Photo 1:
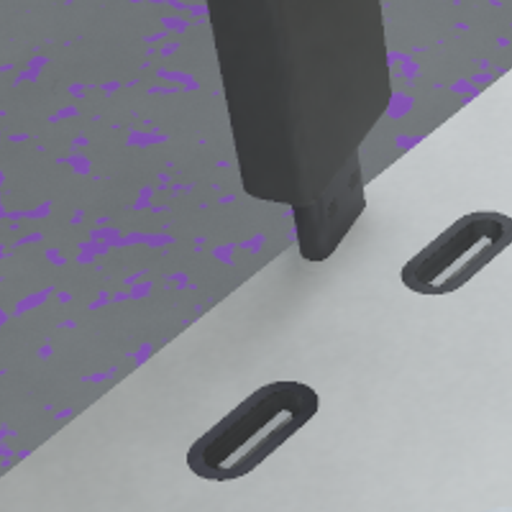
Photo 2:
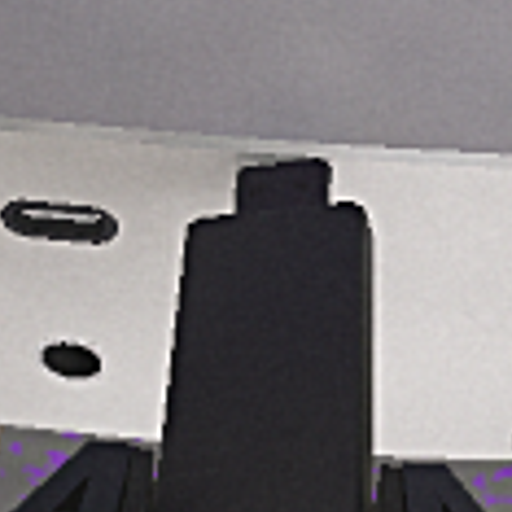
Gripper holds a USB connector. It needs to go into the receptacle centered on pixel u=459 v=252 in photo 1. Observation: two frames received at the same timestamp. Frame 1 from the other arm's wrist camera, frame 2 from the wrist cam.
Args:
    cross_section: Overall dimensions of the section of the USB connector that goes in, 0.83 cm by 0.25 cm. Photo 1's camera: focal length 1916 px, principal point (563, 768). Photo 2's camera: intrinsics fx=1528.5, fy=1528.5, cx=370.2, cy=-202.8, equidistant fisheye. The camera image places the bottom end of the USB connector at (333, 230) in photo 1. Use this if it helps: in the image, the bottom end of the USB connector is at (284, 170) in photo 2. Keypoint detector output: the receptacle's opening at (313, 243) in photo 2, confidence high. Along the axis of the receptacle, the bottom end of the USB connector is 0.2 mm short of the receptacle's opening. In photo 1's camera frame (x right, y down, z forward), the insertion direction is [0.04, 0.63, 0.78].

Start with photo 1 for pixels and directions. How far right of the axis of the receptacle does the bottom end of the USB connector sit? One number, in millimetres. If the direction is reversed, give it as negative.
-9.0
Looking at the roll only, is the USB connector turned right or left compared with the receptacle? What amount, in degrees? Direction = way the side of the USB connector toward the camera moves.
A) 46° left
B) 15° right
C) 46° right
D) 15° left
B
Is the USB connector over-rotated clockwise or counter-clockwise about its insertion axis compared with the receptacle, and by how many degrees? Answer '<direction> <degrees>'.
counter-clockwise 15
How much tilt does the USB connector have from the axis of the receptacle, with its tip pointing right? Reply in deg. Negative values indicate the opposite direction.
0
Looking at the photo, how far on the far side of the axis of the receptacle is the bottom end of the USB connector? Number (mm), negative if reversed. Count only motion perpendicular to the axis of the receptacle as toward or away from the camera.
4.2
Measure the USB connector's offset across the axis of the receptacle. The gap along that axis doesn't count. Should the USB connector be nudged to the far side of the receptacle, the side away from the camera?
No
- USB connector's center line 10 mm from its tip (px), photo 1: (314, 109)
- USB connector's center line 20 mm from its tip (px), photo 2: (272, 354)
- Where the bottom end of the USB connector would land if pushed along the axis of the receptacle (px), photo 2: (284, 169)
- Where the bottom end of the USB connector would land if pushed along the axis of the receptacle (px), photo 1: (334, 232)
